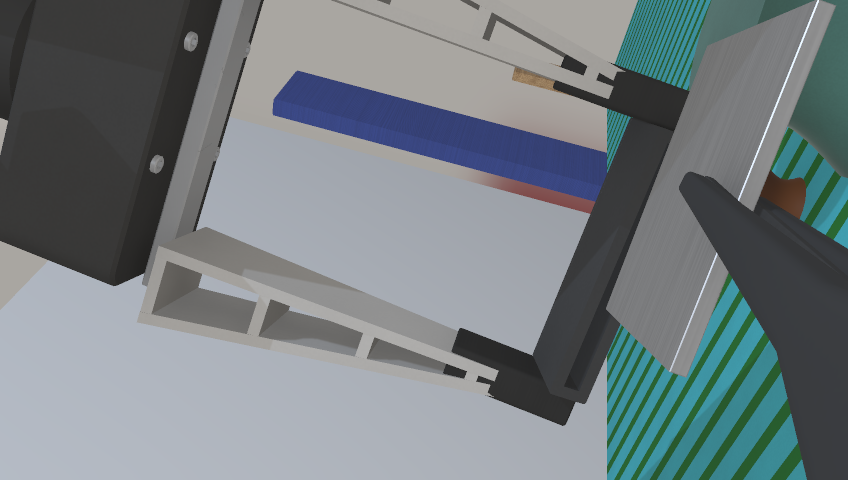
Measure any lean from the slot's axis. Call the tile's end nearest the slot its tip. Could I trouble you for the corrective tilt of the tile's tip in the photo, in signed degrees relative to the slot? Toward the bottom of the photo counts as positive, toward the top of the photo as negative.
-8.2°
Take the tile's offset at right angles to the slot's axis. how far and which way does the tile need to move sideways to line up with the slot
6.6 mm left
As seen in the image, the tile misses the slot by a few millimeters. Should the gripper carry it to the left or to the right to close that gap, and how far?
To the left, 6.6 mm
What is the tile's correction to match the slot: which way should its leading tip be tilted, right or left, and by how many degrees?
Left, 4.3 degrees
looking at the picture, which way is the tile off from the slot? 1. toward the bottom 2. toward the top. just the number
2
